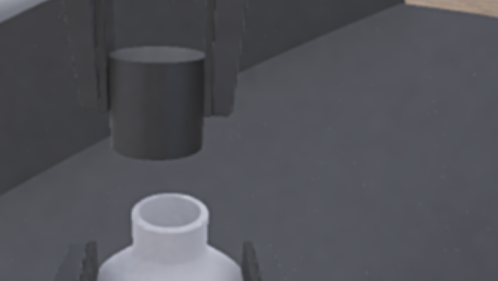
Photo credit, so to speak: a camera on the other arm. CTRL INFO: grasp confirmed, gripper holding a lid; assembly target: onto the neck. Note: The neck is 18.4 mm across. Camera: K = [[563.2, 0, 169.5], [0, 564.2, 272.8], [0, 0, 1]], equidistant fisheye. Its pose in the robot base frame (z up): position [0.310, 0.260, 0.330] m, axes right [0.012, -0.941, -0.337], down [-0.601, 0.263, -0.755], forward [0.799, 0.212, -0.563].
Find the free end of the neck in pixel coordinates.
[169, 211]
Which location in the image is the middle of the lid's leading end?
[156, 145]
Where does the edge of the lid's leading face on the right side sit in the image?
[202, 145]
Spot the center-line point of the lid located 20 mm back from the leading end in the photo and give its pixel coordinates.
[157, 67]
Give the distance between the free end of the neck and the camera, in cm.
13.7 cm
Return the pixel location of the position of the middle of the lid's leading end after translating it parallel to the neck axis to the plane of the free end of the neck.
[157, 186]
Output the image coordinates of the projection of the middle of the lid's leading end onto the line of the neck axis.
[169, 167]
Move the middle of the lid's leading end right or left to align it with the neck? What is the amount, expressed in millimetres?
Right, 3 mm
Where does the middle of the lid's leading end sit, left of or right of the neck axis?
Left
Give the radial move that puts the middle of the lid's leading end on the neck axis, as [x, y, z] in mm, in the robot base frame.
[-12.8, -3.2, -1.2]
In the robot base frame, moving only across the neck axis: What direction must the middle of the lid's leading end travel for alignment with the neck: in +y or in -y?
-y
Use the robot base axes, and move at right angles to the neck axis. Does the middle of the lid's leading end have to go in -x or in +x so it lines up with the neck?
-x
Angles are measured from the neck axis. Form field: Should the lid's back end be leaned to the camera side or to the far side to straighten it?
The back end should be leaned 5° to the camera side.
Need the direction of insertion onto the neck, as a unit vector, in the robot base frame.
[0.00, 0.34, -0.94]
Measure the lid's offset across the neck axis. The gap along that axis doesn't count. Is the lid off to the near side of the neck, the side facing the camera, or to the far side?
far
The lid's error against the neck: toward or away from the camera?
Away
